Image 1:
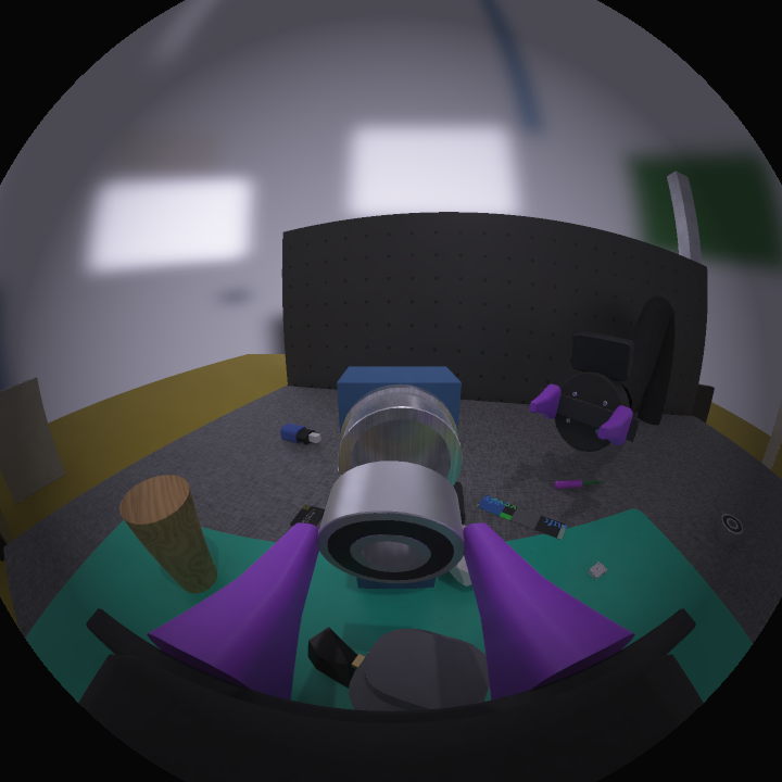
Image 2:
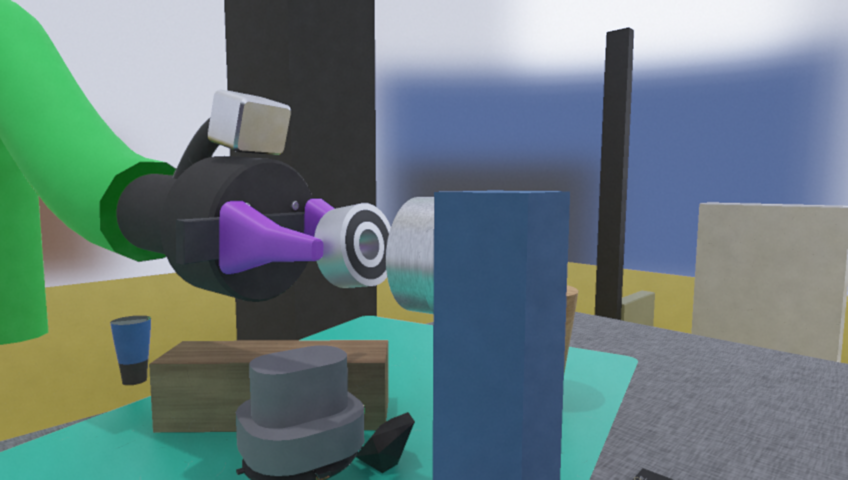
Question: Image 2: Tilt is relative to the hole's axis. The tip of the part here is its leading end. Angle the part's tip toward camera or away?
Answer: away

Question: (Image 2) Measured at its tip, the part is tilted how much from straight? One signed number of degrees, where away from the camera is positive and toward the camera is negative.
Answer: -5.0°

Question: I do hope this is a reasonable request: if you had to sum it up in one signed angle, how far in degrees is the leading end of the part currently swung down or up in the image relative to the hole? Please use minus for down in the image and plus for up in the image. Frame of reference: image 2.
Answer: +9.3°

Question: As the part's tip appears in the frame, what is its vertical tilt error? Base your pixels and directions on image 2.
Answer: Tip tilted up

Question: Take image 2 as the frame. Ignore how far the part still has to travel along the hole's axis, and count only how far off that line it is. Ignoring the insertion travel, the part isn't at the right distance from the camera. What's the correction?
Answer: Bring it closer to the camera.

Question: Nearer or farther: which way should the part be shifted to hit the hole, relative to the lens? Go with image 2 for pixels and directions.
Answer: Nearer

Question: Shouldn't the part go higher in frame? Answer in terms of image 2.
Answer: No

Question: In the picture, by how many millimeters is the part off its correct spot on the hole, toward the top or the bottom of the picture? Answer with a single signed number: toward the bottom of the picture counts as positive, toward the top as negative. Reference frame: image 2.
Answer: -2.6 mm

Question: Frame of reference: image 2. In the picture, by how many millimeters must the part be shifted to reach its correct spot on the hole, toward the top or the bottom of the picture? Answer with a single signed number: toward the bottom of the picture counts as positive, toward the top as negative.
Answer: +2.6 mm
